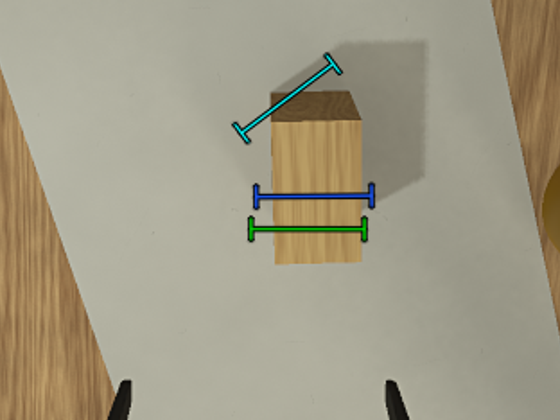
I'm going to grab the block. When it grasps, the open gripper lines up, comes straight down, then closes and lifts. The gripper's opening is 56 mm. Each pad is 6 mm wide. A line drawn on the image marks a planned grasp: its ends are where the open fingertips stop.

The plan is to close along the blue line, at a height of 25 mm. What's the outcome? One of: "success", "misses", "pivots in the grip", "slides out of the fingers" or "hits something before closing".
success
